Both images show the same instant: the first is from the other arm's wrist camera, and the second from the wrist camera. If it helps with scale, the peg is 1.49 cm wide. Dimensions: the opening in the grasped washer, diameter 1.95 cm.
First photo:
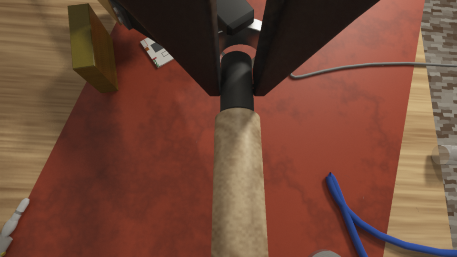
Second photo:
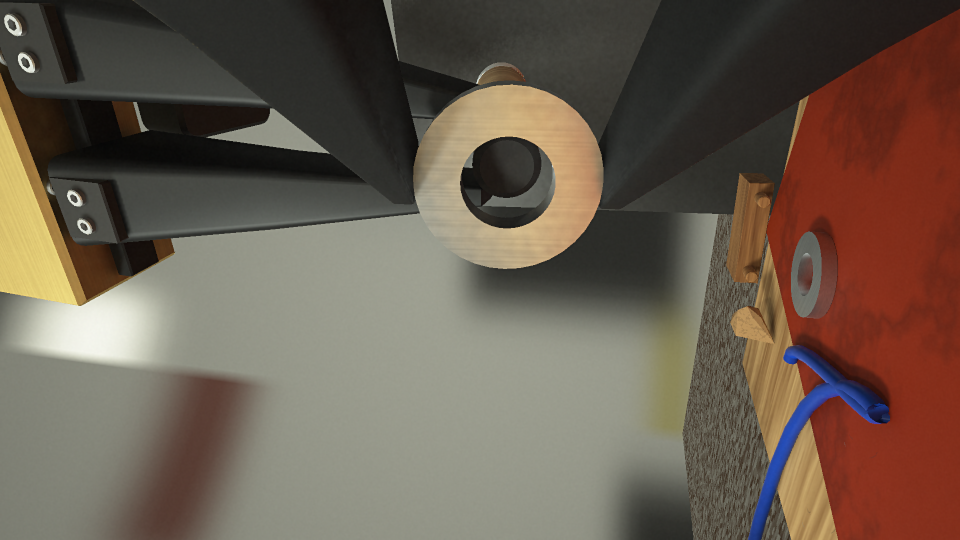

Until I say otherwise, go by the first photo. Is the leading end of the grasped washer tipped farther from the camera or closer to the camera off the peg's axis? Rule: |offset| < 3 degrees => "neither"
neither
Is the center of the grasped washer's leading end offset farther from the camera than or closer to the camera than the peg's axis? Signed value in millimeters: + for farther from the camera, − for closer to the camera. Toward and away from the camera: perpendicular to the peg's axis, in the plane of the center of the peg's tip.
0.2
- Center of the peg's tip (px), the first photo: [236, 59]
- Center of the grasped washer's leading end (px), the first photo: [239, 59]
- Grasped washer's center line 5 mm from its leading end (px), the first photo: [239, 51]
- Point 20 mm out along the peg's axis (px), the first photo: [235, 29]
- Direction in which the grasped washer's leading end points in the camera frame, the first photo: [0.00, 0.90, -0.43]
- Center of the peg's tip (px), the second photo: [506, 167]
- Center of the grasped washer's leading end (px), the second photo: [507, 175]
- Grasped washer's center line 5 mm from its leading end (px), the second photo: [507, 182]
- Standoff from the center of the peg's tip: 0.2 mm
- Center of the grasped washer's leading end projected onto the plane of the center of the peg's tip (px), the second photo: [507, 175]
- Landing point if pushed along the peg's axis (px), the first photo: [239, 59]
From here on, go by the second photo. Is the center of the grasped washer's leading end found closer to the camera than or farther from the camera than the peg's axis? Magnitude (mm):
Farther, 1.7 mm
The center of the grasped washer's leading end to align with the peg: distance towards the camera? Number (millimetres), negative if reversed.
1.7
